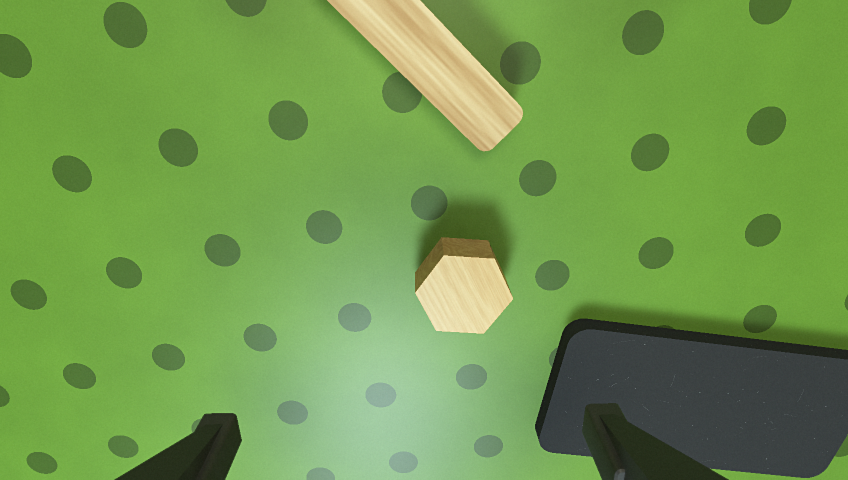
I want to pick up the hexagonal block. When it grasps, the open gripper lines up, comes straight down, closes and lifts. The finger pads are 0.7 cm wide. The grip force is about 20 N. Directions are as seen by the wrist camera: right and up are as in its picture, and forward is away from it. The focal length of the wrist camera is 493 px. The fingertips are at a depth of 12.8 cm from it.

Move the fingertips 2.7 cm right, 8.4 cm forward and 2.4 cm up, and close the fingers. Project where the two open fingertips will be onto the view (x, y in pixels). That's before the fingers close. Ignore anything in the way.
[376, 297] and [582, 292]

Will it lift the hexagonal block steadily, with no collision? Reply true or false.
true
